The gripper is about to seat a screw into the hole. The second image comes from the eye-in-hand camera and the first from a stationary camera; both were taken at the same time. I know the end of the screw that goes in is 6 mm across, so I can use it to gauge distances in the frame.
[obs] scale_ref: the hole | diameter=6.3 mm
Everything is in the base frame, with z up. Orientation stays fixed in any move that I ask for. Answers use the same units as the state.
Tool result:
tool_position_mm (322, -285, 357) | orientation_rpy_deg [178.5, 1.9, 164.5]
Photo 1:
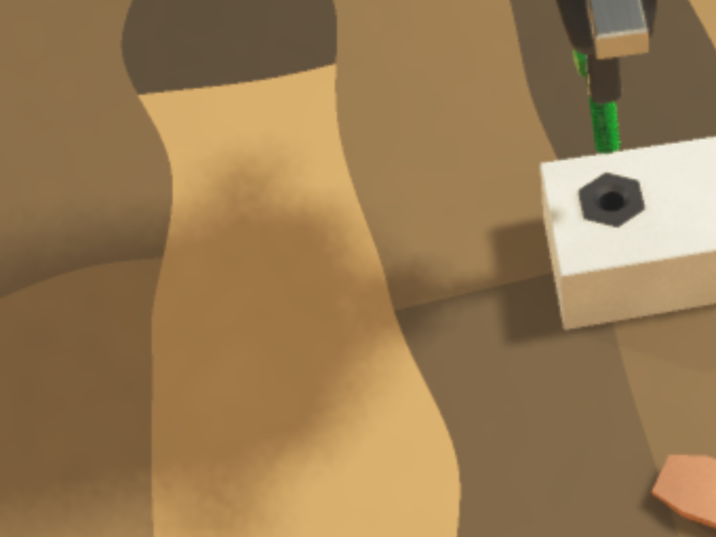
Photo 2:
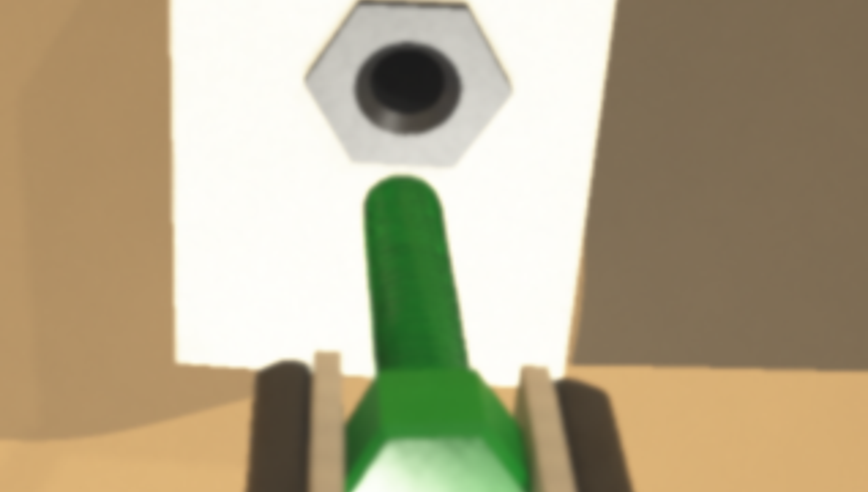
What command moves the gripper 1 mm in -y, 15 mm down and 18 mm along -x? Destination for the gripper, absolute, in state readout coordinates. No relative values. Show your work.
Now at (322, -285, 357)
Move by (-18, -1, -15)
x: 322 - 18 = 304
y: -285 - 1 = -286
z: 357 - 15 = 342
So: (304, -286, 342)
